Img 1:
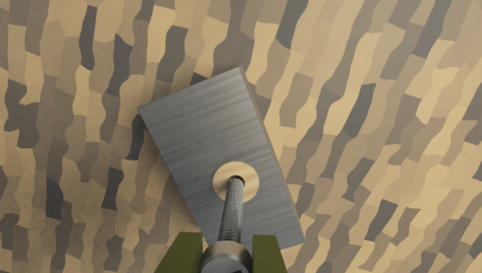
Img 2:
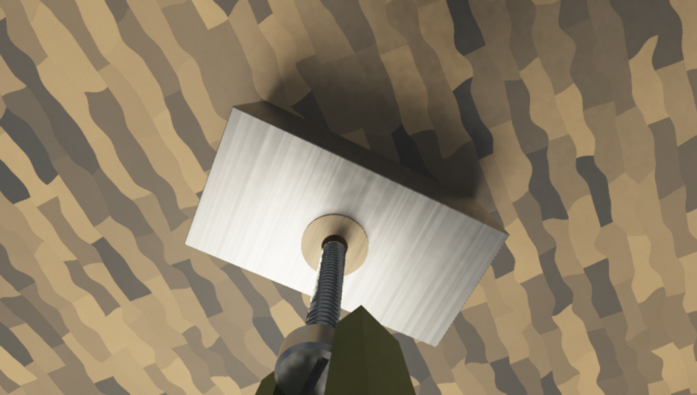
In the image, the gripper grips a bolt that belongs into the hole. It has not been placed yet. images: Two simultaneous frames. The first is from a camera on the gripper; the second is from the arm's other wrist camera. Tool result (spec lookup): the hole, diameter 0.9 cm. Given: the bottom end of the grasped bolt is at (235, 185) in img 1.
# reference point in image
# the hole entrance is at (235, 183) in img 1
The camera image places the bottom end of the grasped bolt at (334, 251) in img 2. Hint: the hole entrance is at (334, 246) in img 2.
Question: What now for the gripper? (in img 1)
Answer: It's lined up and straight, so push it straight in.
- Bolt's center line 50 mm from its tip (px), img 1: (226, 267)
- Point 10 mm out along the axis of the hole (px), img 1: (234, 193)
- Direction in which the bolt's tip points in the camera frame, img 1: [0.02, -0.29, 0.96]
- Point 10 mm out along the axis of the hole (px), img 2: (332, 260)
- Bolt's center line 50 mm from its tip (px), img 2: (315, 364)
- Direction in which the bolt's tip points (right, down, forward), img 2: [0.01, -0.30, 0.95]
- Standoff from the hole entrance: 2.8 mm
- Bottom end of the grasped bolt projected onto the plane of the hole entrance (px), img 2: (334, 247)
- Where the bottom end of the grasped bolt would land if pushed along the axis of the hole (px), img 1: (236, 182)
